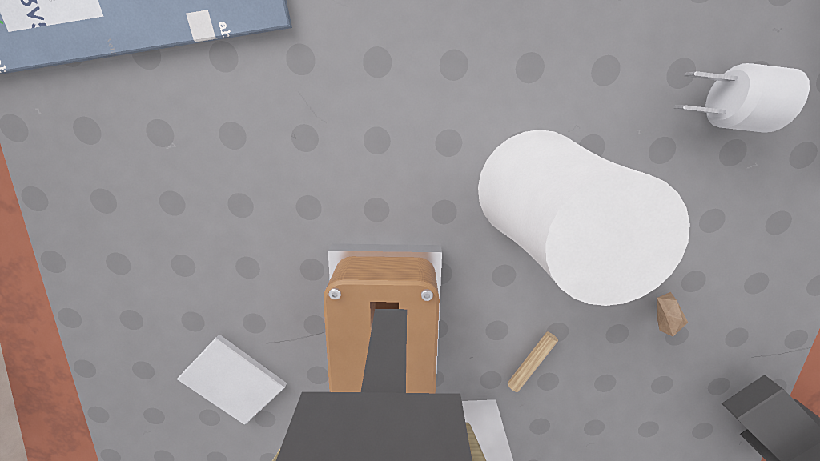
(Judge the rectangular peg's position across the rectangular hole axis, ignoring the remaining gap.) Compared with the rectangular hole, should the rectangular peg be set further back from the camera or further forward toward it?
Further back
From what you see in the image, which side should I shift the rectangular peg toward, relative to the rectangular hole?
The left
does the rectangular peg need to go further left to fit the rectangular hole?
yes
